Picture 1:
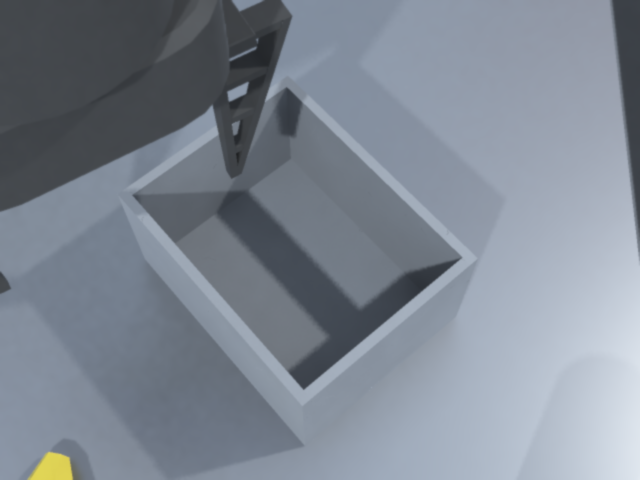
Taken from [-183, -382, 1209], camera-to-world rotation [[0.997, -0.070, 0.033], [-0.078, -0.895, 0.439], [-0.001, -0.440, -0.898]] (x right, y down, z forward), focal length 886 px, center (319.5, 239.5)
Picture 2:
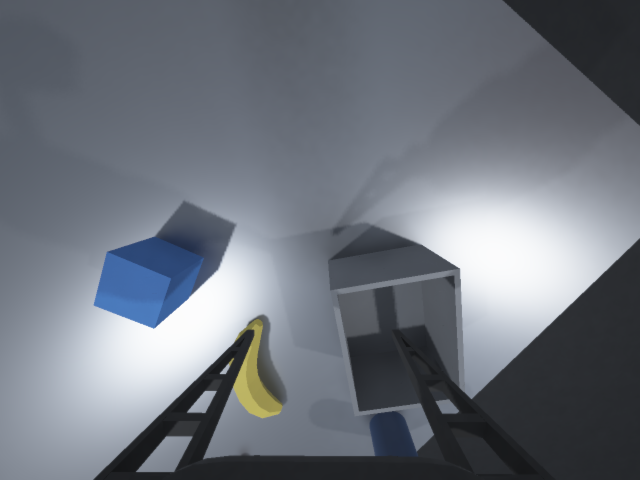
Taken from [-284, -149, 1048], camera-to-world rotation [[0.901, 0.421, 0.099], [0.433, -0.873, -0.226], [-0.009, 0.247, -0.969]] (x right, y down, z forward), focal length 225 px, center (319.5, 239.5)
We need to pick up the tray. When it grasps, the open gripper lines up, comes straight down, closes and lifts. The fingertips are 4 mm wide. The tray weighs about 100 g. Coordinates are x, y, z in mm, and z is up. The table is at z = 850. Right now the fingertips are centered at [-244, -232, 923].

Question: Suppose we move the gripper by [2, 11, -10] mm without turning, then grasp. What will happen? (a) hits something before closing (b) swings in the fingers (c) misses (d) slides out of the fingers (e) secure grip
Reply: c

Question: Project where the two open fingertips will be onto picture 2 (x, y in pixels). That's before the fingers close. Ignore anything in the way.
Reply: [267, 311] and [398, 311]

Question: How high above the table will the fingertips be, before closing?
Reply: 64 mm

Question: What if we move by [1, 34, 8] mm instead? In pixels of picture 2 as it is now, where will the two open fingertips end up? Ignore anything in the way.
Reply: [273, 295] and [426, 295]

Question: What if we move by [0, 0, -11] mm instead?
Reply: [259, 322] and [386, 321]

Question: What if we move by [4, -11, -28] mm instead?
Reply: [264, 322] and [377, 322]

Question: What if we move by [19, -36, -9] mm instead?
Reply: [264, 373] and [386, 373]

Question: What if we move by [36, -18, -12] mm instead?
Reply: [296, 360] and [418, 360]

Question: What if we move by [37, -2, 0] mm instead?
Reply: [305, 356] and [439, 356]

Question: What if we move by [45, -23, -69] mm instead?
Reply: [309, 322] and [398, 322]

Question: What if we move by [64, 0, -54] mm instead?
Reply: [338, 321] and [436, 320]
